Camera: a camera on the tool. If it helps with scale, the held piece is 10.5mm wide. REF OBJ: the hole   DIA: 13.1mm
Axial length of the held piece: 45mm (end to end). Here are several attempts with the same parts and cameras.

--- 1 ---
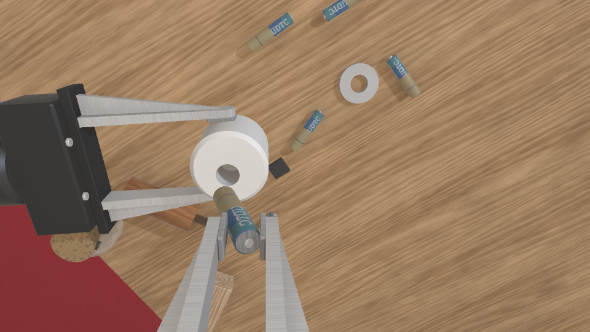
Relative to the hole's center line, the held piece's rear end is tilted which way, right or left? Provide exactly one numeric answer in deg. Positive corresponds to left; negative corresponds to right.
-16
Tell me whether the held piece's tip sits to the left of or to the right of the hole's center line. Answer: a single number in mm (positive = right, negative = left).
0.7
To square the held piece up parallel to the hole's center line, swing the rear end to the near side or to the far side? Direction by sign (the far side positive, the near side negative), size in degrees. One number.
8
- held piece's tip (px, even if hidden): (224,196)
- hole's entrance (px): (227,175)

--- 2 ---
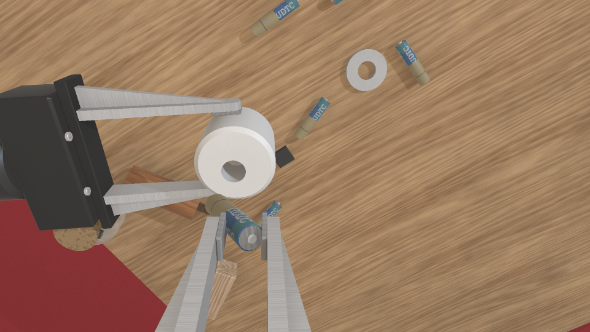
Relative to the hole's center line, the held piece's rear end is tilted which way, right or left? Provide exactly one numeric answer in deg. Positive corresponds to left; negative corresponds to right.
-21
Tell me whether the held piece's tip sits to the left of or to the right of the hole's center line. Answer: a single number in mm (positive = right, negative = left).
-5.1
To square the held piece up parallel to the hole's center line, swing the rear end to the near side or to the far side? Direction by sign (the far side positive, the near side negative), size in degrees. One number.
19
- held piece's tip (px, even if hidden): (216,204)
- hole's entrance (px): (233,171)

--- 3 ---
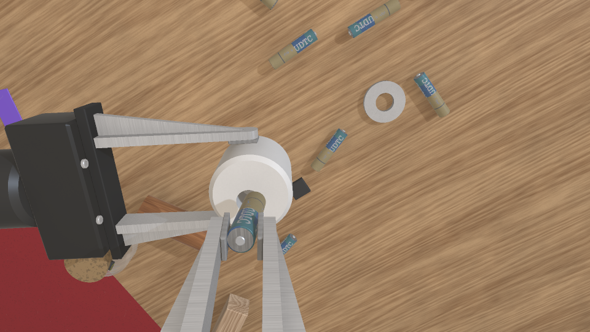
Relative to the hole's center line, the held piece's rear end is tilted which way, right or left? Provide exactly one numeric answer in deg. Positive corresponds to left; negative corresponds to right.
4
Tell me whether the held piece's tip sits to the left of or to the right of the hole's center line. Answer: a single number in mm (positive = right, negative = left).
3.0
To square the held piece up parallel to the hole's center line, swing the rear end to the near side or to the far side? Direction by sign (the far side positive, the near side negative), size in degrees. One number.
7
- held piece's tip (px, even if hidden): (255,201)
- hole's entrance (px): (248,201)

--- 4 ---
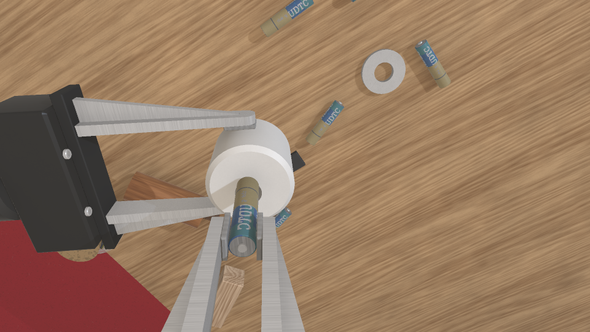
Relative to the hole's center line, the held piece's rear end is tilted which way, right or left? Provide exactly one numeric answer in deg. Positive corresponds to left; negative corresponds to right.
0
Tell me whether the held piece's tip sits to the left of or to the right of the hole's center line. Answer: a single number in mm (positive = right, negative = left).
-0.6
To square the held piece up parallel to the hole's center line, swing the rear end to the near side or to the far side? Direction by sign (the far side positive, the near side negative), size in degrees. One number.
0
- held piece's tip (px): (247,185)
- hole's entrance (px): (248,193)

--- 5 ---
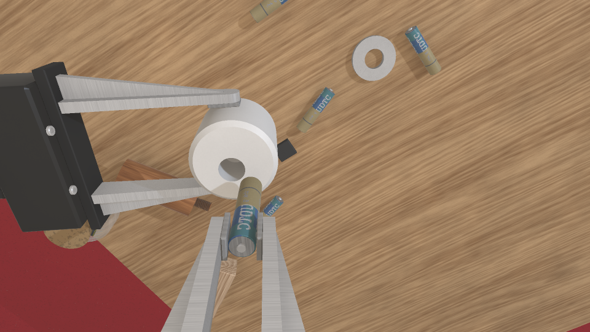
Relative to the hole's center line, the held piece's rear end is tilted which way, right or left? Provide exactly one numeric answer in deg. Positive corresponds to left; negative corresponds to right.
2
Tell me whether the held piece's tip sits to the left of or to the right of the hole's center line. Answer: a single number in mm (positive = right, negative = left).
10.1
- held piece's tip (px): (251,185)
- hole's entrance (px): (231,169)

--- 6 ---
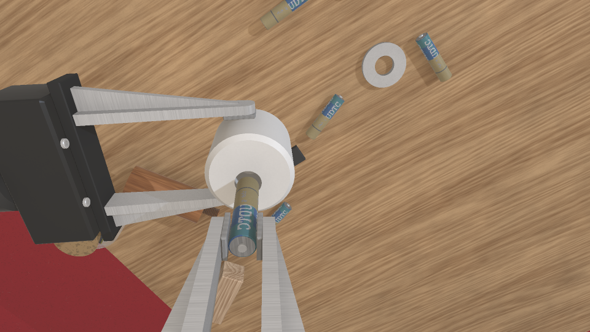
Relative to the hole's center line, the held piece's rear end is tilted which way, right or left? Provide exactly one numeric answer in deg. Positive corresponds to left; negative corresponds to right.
0
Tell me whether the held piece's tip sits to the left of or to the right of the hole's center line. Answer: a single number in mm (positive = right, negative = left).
0.0
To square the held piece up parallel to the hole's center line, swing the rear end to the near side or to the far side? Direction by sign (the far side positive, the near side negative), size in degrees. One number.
0
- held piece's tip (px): (247,185)
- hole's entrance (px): (248,182)

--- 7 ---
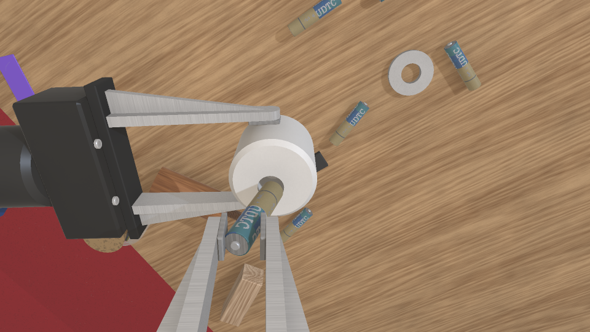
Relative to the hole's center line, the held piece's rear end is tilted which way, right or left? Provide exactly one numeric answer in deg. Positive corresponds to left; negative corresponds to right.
15
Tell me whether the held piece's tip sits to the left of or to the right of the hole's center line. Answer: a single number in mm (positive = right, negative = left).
1.1
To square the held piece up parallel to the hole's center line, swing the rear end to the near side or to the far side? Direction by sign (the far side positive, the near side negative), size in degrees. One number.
1
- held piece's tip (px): (272,190)
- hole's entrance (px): (270,187)

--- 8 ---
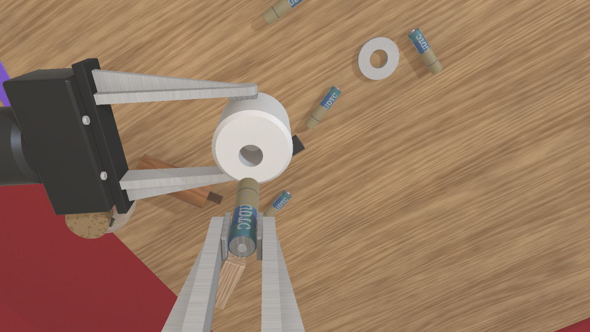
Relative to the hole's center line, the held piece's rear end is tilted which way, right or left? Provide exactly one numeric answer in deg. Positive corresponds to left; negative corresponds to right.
0
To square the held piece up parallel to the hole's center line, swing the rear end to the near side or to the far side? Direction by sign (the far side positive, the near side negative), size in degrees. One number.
0
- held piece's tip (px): (248,186)
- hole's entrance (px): (250,155)
